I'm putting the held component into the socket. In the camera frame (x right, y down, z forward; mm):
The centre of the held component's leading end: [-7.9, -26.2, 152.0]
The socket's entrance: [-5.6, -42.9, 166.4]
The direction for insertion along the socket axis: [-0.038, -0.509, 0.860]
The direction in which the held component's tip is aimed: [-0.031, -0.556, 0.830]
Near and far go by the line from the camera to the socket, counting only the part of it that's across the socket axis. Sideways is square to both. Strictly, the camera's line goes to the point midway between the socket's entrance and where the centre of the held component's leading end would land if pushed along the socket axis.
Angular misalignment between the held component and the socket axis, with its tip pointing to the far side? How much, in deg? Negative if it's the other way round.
-3
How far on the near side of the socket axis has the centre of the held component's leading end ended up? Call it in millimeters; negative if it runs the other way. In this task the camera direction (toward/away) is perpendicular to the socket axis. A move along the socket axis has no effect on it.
-7
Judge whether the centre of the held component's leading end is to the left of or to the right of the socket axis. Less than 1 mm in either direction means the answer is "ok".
Left
